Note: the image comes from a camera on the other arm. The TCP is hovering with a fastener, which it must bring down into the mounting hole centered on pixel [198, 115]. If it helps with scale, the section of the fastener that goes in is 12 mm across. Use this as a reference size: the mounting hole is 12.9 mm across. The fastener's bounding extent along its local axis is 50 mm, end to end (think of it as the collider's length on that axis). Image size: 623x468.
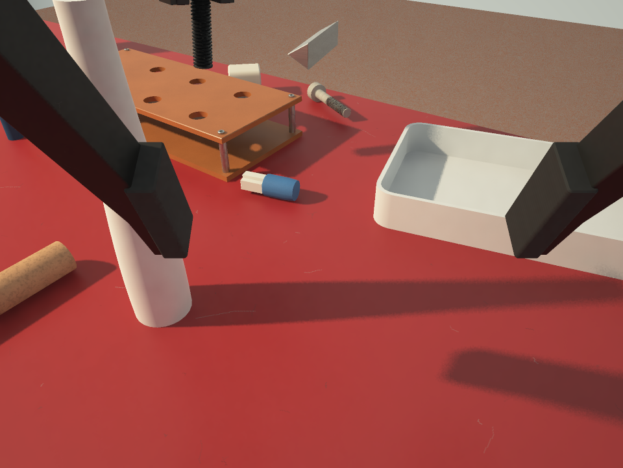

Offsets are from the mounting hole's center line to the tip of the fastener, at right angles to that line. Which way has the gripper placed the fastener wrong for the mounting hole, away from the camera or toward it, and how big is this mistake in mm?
Toward the camera, 14 mm.

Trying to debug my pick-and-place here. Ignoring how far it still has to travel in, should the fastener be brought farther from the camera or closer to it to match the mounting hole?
Farther

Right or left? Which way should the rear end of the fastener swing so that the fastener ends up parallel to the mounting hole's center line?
Left

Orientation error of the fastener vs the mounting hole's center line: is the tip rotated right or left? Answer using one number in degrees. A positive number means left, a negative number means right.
6

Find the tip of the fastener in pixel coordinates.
(203, 66)

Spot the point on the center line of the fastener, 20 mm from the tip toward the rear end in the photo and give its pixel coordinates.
(201, 31)

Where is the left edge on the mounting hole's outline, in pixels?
(188, 116)

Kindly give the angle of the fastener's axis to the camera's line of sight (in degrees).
75 degrees

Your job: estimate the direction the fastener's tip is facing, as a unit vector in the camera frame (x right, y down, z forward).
[-0.08, 0.83, 0.55]

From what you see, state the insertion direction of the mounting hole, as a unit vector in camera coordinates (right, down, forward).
[0.00, 0.79, 0.61]

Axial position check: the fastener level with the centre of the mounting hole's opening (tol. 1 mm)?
No

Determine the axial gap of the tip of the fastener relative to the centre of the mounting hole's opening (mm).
37 mm

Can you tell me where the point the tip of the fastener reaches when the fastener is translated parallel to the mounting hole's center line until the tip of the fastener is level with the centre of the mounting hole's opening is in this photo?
(211, 122)
